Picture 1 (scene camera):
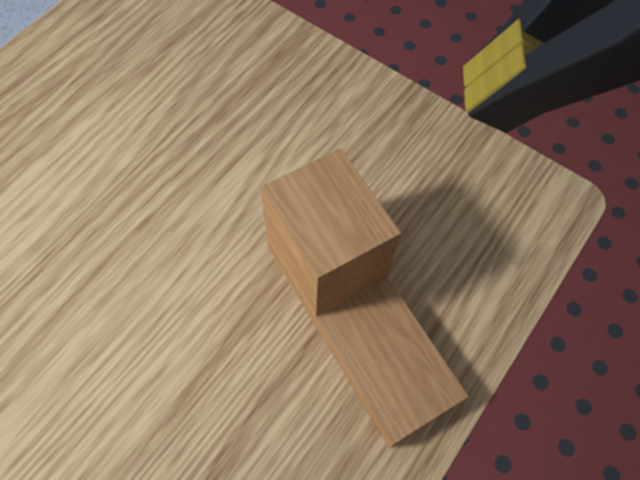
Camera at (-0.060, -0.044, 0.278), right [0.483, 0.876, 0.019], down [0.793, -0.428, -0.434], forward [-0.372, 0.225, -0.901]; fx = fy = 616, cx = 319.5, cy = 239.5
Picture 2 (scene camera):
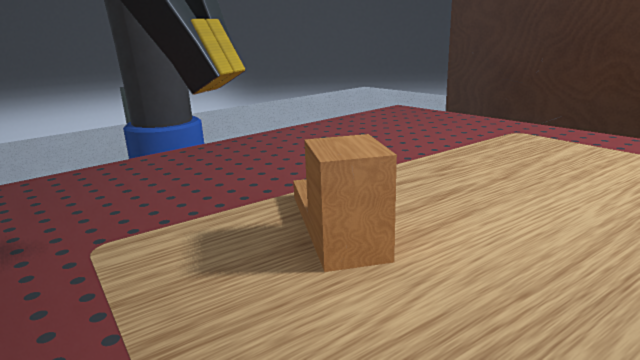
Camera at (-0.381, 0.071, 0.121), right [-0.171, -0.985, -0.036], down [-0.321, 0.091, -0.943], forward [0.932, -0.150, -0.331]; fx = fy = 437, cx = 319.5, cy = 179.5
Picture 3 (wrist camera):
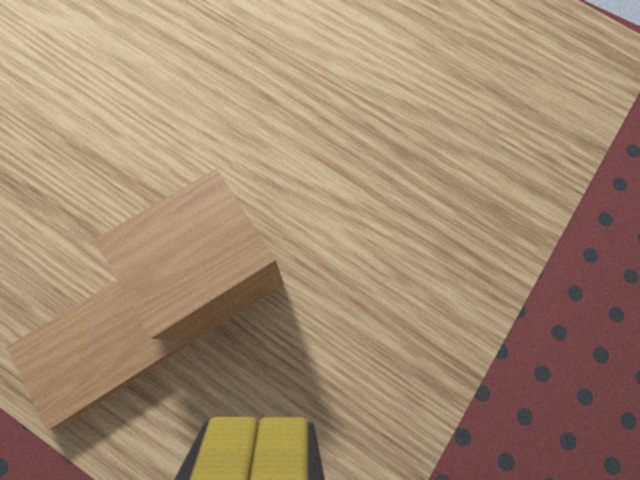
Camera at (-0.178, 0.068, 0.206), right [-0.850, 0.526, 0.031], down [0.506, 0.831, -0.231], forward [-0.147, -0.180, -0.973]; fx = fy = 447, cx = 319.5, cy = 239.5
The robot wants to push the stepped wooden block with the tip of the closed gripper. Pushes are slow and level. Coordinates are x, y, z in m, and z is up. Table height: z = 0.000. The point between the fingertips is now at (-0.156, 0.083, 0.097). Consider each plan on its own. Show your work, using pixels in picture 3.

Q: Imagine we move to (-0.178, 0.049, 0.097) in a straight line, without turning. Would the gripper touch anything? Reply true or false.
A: Path of the gripper's tip: (259, 458) to (268, 277)
Height above the table: 0.097 m to 0.097 m
Nothing is in the way.
Answer: false

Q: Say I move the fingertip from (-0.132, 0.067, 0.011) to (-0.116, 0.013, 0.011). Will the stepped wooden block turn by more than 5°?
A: Center of mass: (179, 285)
Path: (208, 403) to (114, 310)
Looking along the push, its line passes 0.027 m left of the center of mass.
Pushing on the left turns it clockwise.
Answer: Yes.

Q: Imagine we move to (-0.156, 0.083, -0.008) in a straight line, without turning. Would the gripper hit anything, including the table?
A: Path of the gripper's tip: (259, 458) to (282, 401)
Height above the table: 0.097 m to -0.008 m
After 0.093 m, a finger hits the table at (285, 425).
Answer: Yes
